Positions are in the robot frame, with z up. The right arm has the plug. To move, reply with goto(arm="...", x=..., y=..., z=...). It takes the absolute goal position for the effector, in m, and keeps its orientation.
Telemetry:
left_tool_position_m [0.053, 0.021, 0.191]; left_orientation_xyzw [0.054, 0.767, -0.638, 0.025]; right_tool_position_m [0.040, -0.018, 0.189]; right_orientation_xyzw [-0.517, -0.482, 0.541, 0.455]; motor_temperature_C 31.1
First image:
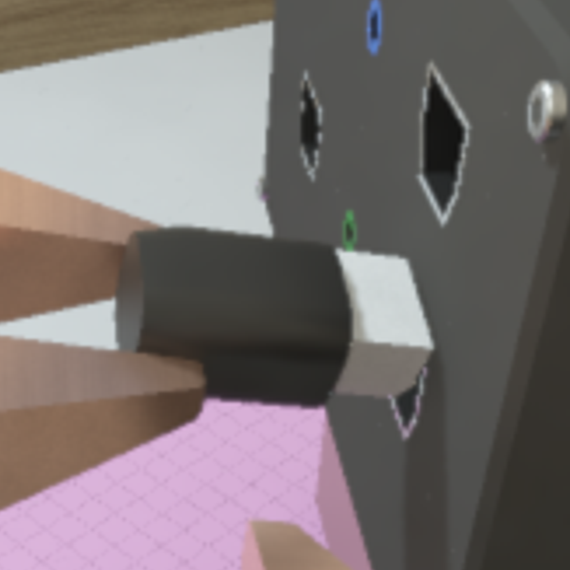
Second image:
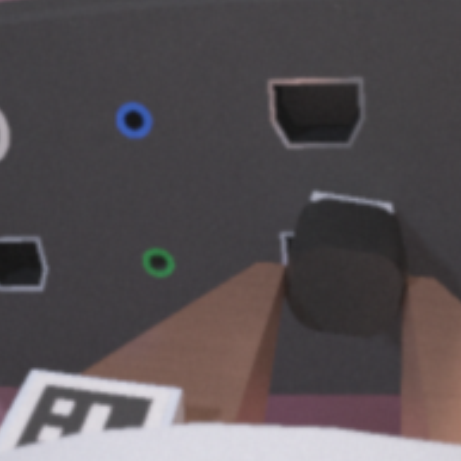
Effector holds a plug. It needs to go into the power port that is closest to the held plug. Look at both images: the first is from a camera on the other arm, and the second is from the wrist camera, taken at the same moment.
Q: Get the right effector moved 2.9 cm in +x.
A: goto(arm="right", x=0.069, y=-0.018, z=0.189)
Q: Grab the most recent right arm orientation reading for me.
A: [-0.517, -0.482, 0.541, 0.455]
